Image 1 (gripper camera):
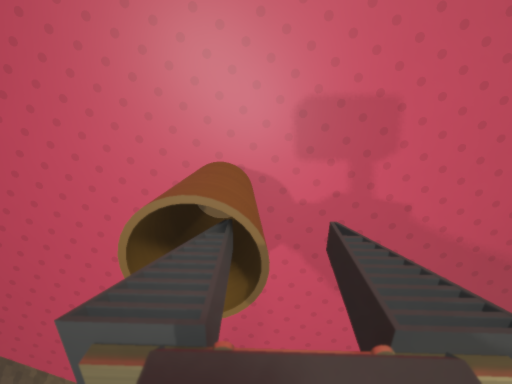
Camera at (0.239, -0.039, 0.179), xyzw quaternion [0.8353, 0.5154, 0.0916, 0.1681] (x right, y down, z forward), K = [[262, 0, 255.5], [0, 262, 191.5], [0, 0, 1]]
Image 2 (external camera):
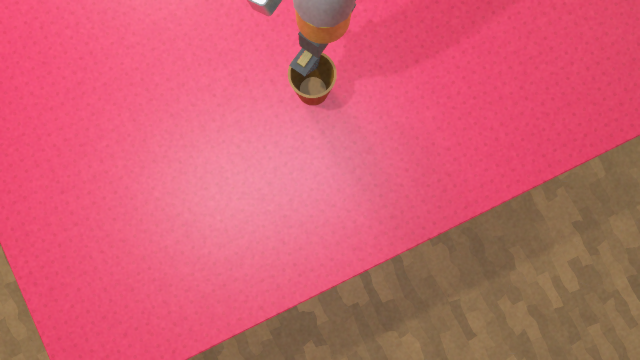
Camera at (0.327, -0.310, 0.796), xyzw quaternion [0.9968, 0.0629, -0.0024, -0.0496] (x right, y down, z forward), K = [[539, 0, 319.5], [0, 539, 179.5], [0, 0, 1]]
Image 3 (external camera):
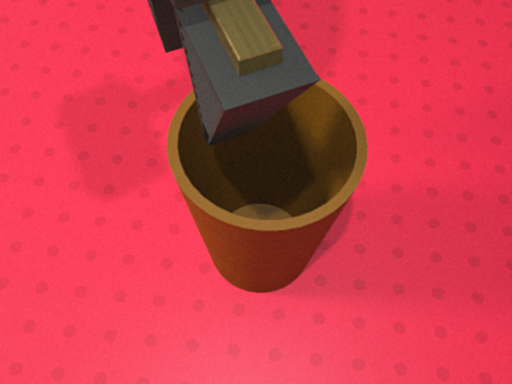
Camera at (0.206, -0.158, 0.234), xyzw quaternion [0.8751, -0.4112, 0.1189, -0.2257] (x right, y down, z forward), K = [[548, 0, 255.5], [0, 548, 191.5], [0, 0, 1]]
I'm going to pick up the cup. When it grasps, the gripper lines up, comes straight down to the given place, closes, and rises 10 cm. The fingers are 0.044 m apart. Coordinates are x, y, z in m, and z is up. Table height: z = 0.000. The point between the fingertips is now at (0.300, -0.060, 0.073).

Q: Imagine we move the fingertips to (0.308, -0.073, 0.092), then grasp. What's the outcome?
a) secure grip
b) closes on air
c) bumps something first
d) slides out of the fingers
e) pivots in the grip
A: b

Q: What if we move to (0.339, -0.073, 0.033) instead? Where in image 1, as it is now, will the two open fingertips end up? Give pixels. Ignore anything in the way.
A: (250, 254) and (316, 256)

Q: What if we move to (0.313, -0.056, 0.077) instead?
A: (253, 256) and (347, 258)
